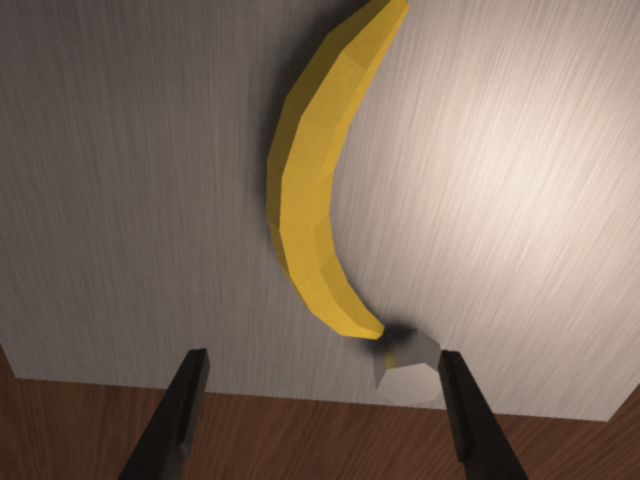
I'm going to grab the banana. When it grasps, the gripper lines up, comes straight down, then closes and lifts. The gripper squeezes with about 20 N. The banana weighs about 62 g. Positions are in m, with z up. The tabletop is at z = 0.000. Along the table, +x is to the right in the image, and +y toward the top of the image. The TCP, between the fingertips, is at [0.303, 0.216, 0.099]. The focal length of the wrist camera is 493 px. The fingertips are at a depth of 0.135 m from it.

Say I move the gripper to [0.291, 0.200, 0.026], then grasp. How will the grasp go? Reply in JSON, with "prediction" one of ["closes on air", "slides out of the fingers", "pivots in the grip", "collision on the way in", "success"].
{"prediction": "closes on air"}

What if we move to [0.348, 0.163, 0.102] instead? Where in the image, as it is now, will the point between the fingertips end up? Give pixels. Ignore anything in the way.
[456, 468]

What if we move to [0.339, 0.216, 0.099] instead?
[454, 358]

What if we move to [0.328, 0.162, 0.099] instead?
[397, 459]

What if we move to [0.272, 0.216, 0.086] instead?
[217, 321]

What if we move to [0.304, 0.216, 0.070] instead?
[328, 285]

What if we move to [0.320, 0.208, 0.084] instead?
[377, 334]

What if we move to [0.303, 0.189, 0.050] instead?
[323, 299]

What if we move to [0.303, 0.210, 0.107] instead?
[323, 396]
